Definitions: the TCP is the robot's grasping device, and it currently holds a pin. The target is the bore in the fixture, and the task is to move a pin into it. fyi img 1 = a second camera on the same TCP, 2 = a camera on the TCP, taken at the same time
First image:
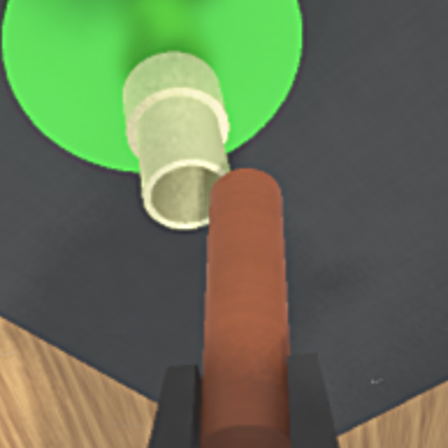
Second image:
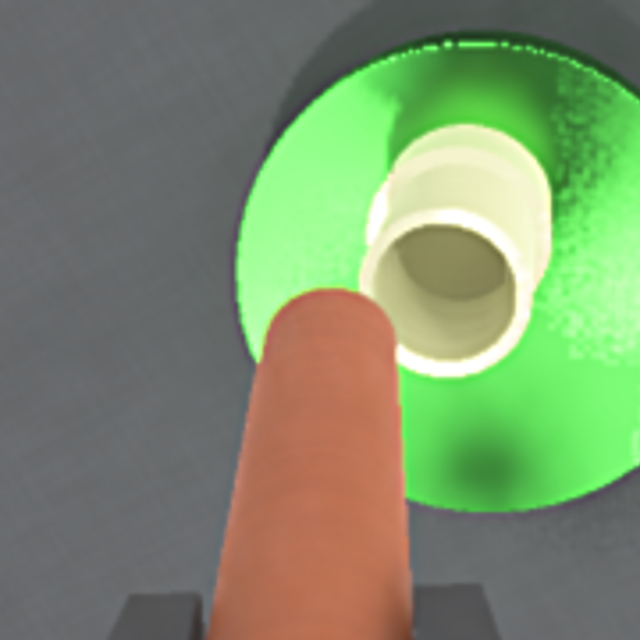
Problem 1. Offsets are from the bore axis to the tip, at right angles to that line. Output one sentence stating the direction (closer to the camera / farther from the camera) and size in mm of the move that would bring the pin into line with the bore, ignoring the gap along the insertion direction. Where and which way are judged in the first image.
Move it 3.6 mm farther from the camera.
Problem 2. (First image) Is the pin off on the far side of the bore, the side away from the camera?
No
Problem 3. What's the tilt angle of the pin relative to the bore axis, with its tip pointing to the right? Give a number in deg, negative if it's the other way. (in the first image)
8.2
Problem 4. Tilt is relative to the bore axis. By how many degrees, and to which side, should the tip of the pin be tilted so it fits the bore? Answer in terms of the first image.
8.2° to the left
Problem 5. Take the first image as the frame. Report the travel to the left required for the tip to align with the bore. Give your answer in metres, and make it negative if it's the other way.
0.0110
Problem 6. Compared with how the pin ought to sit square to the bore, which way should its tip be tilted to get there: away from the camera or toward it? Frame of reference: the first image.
Toward it
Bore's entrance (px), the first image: (188, 195)
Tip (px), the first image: (245, 197)
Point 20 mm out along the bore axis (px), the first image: (200, 265)
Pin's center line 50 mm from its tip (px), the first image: (246, 402)
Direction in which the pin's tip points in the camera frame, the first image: [0.01, -0.73, 0.69]
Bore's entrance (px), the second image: (444, 293)
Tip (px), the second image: (329, 349)
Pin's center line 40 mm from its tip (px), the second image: (313, 597)
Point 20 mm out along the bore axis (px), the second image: (425, 365)
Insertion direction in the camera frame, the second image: [0.13, -0.18, 0.98]
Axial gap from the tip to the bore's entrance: 0.0080 m
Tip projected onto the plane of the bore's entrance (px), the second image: (342, 321)
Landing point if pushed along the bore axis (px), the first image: (239, 171)
